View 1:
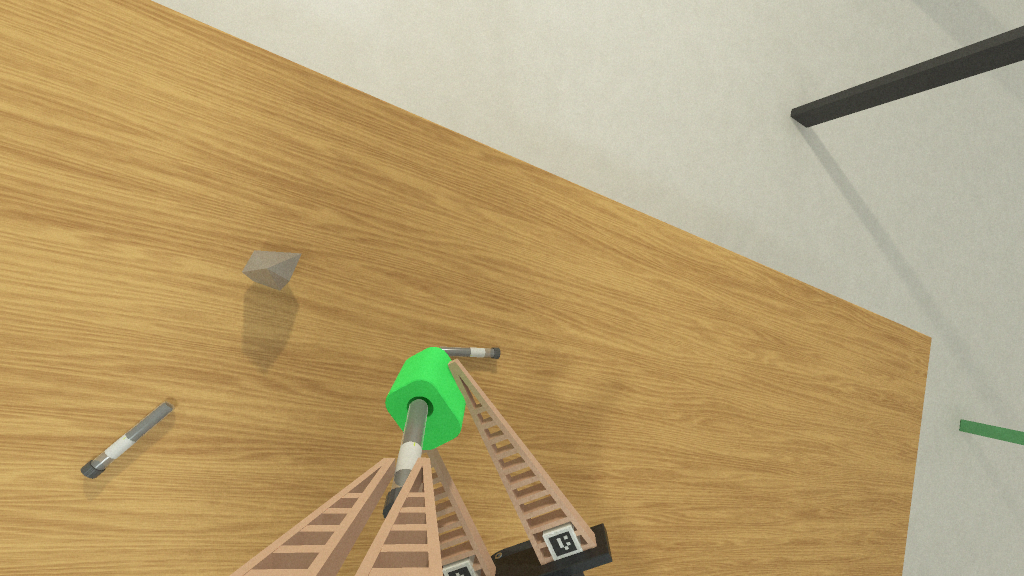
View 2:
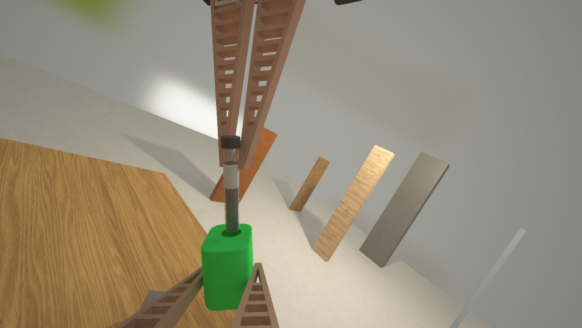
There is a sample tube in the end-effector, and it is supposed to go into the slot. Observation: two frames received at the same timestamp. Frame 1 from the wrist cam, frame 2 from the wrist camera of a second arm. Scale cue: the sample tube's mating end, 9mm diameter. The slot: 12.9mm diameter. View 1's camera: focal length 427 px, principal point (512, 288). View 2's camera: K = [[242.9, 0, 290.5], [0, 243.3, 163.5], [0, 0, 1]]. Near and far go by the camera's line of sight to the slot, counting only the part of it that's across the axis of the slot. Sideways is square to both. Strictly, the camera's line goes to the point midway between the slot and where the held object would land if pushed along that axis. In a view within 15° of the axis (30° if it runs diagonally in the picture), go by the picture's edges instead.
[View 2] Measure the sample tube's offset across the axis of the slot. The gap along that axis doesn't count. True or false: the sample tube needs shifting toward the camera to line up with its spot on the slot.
True

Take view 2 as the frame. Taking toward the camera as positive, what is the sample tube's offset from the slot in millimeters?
-1.5 mm

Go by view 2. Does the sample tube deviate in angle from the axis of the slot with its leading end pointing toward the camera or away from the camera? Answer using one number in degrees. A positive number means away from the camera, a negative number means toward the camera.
6

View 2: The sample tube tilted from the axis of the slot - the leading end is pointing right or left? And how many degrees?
left, 1 deg

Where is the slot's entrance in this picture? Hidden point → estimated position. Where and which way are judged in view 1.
(420, 408)

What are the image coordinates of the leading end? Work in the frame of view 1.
(418, 406)

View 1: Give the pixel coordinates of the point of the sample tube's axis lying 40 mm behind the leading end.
(407, 469)

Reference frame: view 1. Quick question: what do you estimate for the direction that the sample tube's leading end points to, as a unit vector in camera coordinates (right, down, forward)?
[-0.09, -0.36, 0.93]

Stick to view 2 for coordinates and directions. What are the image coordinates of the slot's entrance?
(231, 232)

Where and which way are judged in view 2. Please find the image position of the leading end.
(232, 229)

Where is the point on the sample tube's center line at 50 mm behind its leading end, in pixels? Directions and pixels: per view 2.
(230, 154)

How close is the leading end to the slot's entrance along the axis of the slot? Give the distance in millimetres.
1.3 mm

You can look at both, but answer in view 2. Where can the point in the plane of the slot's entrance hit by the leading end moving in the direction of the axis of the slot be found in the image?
(232, 231)

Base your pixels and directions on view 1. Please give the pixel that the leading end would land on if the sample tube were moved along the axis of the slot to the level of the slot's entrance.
(419, 405)

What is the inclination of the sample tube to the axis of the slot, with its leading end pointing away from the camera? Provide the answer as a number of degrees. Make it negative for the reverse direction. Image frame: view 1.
-2

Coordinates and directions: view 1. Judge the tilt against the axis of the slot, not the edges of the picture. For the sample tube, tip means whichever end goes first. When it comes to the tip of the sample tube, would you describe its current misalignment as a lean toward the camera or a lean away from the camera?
Toward
